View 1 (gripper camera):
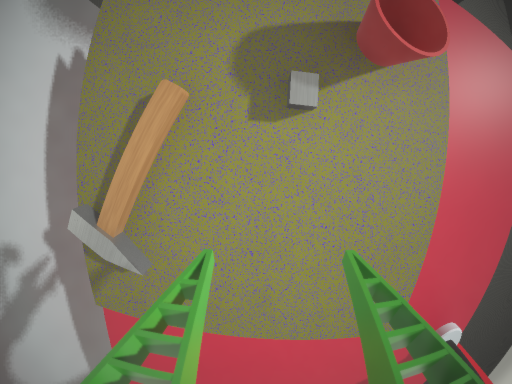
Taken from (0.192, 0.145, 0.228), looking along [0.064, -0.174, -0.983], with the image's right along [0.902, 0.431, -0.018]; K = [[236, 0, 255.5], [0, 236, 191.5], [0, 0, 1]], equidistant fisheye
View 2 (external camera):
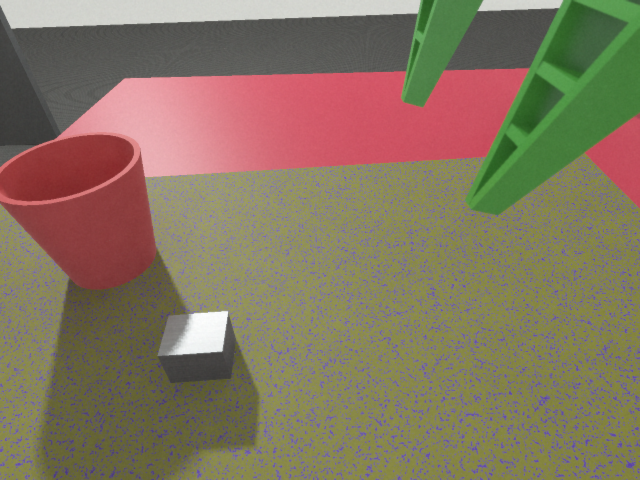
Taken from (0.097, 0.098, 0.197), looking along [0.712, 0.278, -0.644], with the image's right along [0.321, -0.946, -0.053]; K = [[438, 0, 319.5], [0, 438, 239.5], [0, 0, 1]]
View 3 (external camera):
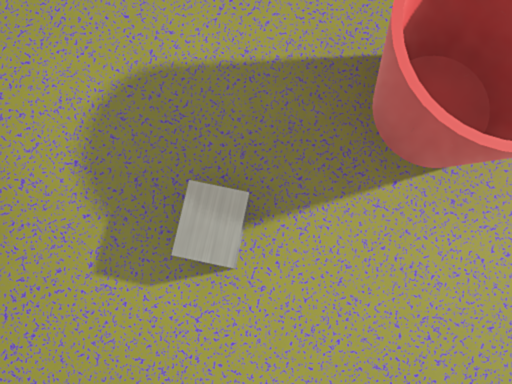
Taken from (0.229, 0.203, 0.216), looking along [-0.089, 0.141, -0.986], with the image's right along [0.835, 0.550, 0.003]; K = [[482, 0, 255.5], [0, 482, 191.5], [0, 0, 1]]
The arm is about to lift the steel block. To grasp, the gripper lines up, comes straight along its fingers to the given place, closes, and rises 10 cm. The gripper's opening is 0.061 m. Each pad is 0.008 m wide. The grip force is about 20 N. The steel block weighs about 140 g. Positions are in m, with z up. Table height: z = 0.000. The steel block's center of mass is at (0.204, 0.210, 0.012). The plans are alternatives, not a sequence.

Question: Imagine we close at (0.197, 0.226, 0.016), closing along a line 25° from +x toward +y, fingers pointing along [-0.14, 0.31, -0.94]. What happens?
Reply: It's held firmly, and lifts cleanly.

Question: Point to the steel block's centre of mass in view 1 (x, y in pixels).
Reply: (302, 91)

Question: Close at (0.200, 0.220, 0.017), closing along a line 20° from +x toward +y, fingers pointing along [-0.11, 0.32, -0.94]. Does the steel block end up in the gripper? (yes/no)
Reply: yes

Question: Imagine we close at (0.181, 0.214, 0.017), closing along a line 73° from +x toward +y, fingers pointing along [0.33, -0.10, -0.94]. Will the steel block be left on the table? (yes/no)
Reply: yes

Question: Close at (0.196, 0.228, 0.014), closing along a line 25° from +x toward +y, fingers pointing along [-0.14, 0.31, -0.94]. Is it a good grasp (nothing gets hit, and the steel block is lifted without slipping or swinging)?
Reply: Yes

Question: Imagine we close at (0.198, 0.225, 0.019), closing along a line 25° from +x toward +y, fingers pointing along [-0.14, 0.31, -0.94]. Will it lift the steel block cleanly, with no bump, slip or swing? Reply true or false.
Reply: true

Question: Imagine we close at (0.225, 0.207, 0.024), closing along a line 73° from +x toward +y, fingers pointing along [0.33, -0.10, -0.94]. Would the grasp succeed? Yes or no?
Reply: No

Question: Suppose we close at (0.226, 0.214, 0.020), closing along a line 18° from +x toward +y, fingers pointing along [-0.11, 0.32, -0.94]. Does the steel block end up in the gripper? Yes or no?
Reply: No

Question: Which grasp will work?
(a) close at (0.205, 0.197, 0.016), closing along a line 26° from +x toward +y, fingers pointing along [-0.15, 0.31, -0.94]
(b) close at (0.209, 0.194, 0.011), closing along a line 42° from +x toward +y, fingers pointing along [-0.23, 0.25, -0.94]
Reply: (a)

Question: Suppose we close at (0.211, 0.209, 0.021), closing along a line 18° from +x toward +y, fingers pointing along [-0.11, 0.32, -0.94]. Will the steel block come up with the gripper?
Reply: Yes
